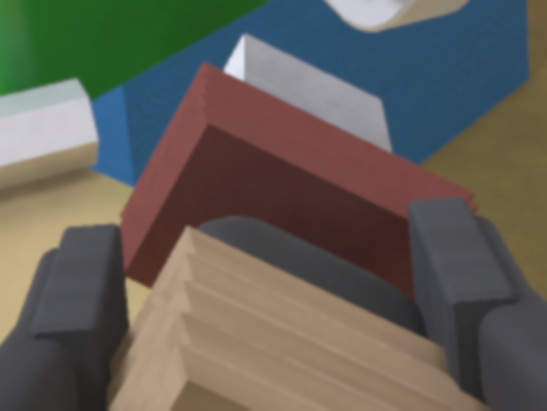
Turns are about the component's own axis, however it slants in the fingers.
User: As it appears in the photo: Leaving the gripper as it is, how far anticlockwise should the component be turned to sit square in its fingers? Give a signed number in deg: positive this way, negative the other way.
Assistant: 32
